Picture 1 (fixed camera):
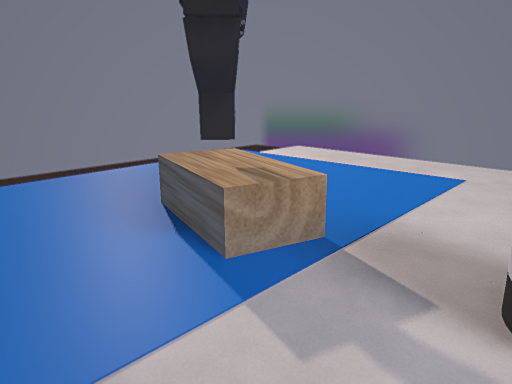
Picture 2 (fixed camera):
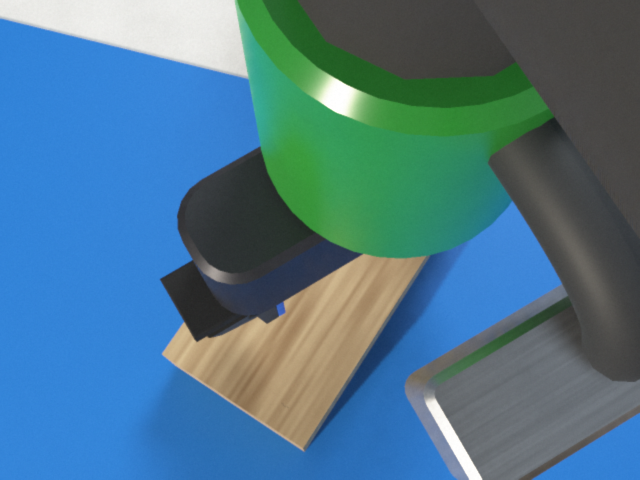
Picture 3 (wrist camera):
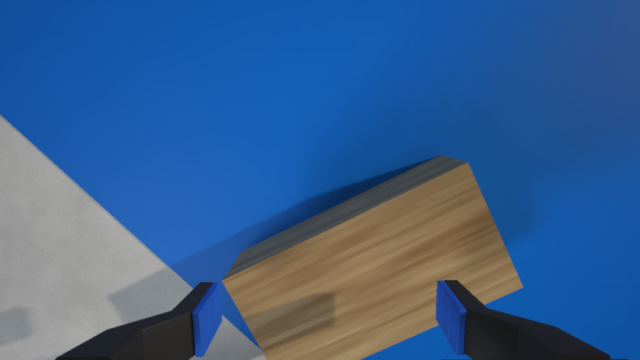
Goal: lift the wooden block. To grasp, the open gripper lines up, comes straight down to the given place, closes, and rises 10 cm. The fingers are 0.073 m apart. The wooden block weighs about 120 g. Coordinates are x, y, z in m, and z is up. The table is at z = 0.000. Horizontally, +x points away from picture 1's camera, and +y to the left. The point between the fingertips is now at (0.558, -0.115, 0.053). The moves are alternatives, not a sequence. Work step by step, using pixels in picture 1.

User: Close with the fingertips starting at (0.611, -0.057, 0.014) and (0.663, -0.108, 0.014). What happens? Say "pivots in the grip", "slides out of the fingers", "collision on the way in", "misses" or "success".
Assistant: Open fingertips: (143, 181) and (225, 166)
Their height above the table: 0.014 m
Way in: clear.
Between the pads: nothing. They close 0.003 m to the side of it.
Answer: misses

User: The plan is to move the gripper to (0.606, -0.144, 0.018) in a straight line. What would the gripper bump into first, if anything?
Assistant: Path of the gripper's tip: (221, 129) to (273, 176)
Height above the table: 0.053 m to 0.018 m
After 0.040 m, a finger hits the wooden block at (272, 172).
Answer: The wooden block

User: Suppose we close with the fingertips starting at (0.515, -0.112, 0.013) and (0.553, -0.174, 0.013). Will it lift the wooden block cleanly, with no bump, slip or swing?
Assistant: Open fingertips: (208, 232) and (333, 206)
Their height above the table: 0.013 m
Way in: clear.
The fingers overlap it by 0.020 m from their tips.
Width at the pads: 0.055 m
Once gripped, the pads press on it head-on.
Weight: about 120 g
Center of mass: (230, 190), 0.050 m horizontally from the middle of where it's gripped
The pads can hold that.
Answer: Yes

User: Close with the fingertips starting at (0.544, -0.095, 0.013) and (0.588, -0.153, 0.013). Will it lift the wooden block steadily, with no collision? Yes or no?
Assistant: Open fingertips: (182, 212) and (288, 189)
Their height above the table: 0.013 m
Way in: clear.
The fingers overlap it by 0.020 m from their tips.
Width at the pads: 0.057 m
Once gripped, the pads press on it about 10° from head-on.
Weight: about 120 g
Center of mass: (230, 190), 0.011 m horizontally from the middle of where it's gripped
The pads can hold that.
Answer: Yes

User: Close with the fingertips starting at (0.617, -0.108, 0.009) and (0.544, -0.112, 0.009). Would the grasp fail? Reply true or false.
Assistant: Open fingertips: (220, 186) and (214, 219)
Their height above the table: 0.009 m
Way in: a finger hits the wooden block at (226, 174).
Answer: true

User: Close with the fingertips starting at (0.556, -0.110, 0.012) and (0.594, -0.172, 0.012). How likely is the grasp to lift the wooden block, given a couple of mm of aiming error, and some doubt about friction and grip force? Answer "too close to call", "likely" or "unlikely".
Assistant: Open fingertips: (214, 206) and (318, 188)
Their height above the table: 0.012 m
Way in: a finger hits the wooden block at (215, 173).
Answer: unlikely
